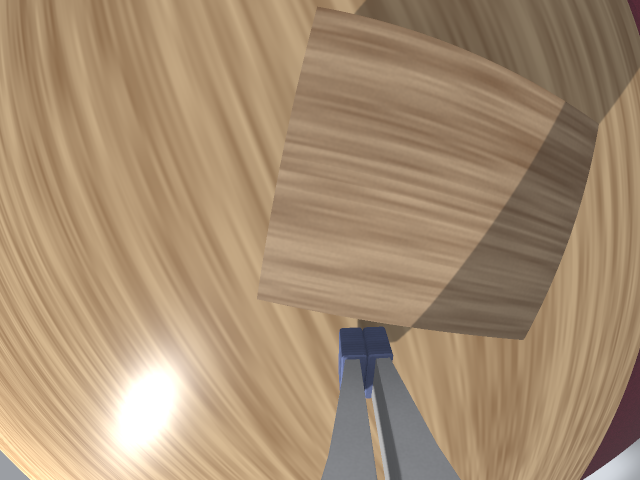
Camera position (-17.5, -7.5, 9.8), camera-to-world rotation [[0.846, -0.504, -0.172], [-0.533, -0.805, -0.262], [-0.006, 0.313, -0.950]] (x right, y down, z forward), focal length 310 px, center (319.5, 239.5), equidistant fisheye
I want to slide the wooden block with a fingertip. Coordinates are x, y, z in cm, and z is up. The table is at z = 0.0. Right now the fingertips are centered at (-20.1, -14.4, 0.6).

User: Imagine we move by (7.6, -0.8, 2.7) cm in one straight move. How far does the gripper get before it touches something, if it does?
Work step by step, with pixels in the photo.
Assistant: Path of the gripper's tip: (360, 349) to (580, 293)
Height above the table: 0.6 cm to 3.3 cm
After 3.6 cm, a finger hits the wooden block at (482, 303).
Answer: About 3.6 cm
